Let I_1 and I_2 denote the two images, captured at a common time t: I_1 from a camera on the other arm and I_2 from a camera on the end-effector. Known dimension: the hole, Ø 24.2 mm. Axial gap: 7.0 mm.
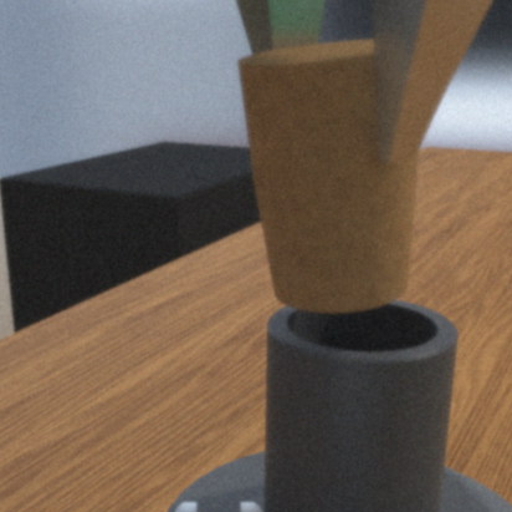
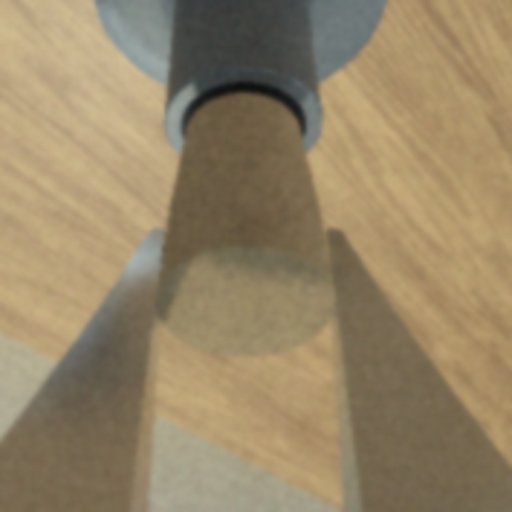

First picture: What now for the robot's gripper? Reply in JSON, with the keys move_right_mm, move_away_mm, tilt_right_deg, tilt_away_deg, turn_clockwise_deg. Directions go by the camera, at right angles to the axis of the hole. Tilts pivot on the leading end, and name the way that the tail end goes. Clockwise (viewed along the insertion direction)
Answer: {"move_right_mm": 3.6, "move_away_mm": 2.9, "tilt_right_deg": 5, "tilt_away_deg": 4, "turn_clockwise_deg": 0}
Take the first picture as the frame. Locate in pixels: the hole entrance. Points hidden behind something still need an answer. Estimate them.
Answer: x=361, y=324
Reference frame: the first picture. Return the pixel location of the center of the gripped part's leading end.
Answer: x=340, y=287
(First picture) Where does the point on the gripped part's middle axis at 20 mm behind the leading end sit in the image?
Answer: x=333, y=159
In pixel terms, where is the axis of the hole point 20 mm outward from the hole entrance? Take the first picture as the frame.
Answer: x=368, y=201
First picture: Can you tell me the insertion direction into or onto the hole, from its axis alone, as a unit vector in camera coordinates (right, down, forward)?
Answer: [0.01, 0.93, 0.36]
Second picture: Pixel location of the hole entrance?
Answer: x=243, y=127
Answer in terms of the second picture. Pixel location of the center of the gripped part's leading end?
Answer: x=243, y=138
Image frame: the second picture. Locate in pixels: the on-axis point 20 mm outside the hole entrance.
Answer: x=245, y=214
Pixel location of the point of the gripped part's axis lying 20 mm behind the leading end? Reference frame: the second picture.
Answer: x=244, y=223
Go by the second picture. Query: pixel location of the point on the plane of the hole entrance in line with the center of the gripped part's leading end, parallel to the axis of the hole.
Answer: x=242, y=110
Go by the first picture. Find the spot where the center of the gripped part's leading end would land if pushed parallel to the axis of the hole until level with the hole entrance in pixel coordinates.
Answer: x=338, y=328
